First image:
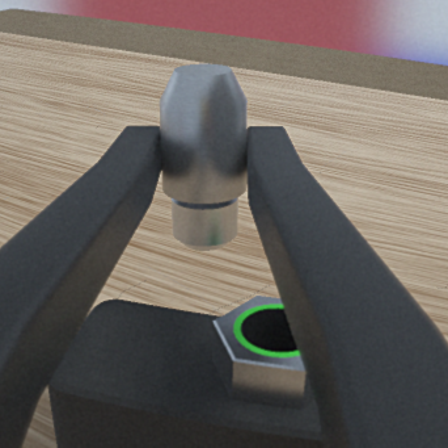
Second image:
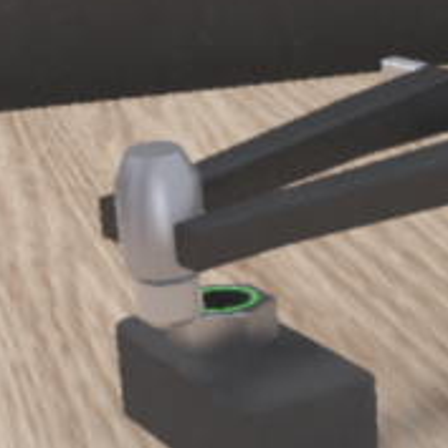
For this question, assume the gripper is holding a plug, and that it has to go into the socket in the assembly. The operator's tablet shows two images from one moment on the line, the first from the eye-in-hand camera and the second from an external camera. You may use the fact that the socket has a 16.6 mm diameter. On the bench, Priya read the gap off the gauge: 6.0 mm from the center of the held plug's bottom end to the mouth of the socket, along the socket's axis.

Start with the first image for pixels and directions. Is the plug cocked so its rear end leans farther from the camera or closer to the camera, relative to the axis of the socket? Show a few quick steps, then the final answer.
If it were straight, the plug would be seen about 61° from end-on
It's seen about 64° from end-on
Its rear end leans 64 - 61 = 3° farther from the camera, so its leading end points closer to the camera
Answer: farther

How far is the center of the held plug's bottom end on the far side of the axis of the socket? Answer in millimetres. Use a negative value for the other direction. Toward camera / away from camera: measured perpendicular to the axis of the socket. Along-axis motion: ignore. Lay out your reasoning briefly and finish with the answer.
The first image: leading end at [205, 240], socket at [279, 329]
The second image: leading end at [171, 319], socket at [220, 299]
Let g be the gap along the axis, d the offset away from the first image's camera, and s the offset to the right in the first image
s ≈ -17.6 mm
In the first image it looks 20.0 mm out along the axis: 0.81 g + 0.58 d + 0.04 s = 20.0
In the second image it looks -4.0 mm out along the axis: 0.95 g - 0.19 d + 0.26 s = -4.0
Solving: g = 6.1 mm, d = 27.2 mm
Answer: 27.2

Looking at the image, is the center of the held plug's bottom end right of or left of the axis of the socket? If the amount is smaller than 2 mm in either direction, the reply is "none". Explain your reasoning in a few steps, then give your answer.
Leading end at [205, 240], socket at [279, 329]
Gap along the axis ≈ 6.0 mm
Pushed straight in, it lands at [204, 261]
Its miss has a component of 77.2 px left
Scale that way ≈ 4.38 px/mm
Offset = 77.2 / 4.38 = 17.6 mm
Answer: left
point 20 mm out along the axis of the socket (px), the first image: [285, 247]
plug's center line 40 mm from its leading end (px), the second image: [154, 158]
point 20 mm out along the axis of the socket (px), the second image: [214, 224]
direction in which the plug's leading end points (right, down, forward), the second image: [0.05, 0.89, 0.45]
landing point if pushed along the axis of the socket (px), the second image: [173, 342]

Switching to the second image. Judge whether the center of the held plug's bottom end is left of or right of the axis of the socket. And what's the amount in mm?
left, 12.4 mm

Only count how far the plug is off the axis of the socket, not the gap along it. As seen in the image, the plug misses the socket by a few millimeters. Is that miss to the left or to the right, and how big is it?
To the left, 12.4 mm

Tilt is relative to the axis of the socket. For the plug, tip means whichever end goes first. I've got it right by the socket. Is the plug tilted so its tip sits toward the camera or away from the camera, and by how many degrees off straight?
Tip away from the camera, 3°

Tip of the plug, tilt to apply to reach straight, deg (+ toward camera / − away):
3°
